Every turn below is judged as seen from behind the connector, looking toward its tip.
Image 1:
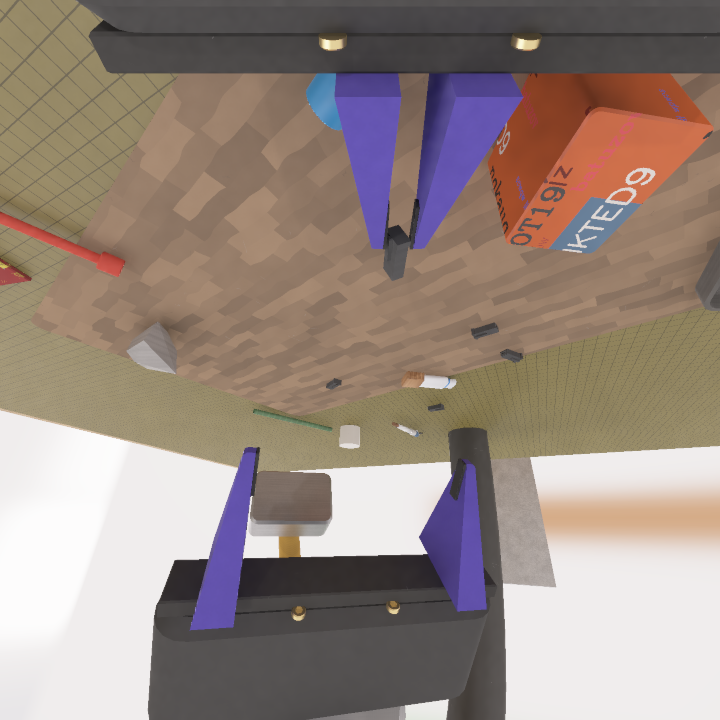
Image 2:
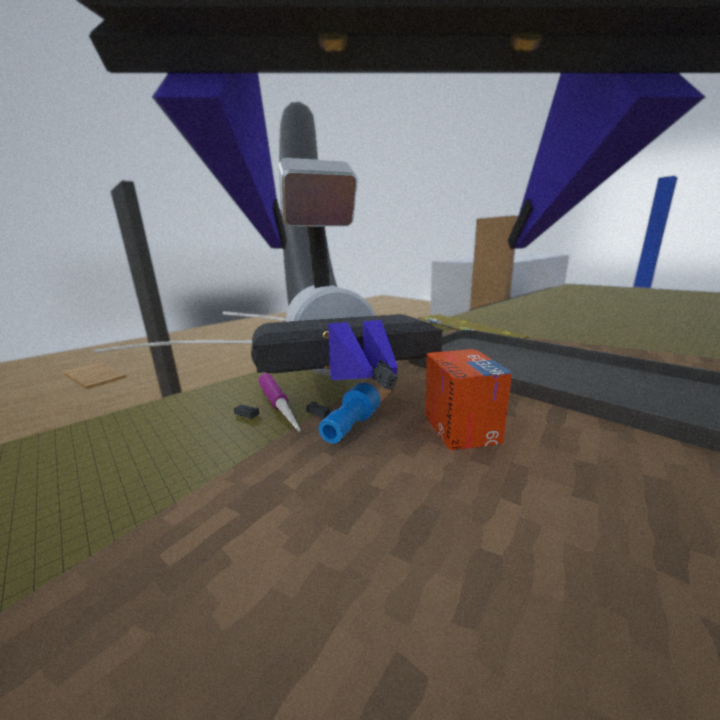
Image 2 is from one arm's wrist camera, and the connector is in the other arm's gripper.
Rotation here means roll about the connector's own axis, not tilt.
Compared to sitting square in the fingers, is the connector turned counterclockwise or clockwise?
counterclockwise
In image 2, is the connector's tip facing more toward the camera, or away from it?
toward
